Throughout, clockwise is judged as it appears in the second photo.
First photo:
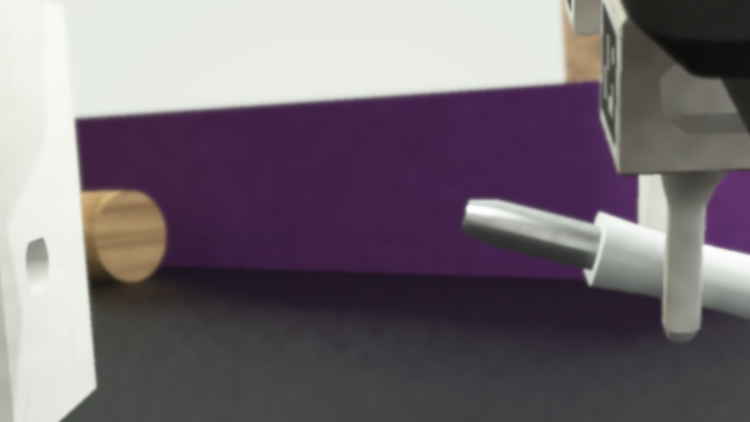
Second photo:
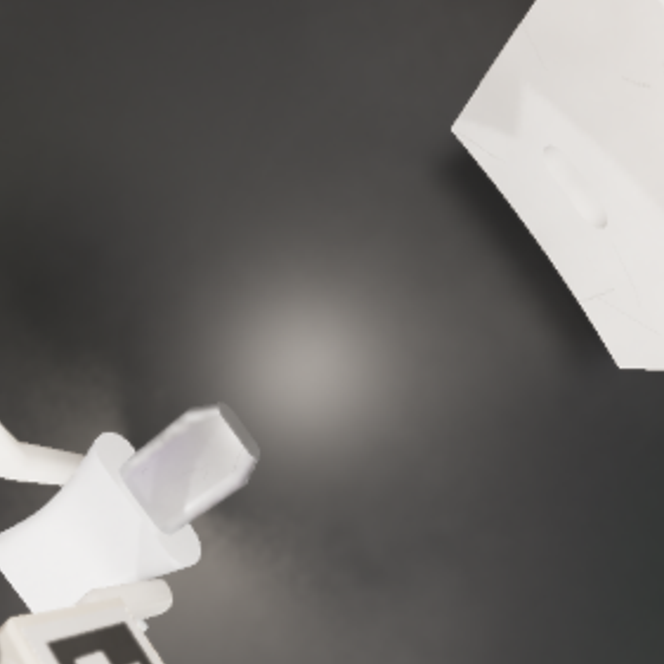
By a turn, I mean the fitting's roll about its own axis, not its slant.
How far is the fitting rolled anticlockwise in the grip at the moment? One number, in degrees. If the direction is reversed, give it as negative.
17
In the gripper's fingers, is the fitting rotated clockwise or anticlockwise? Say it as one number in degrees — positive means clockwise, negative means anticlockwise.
-17
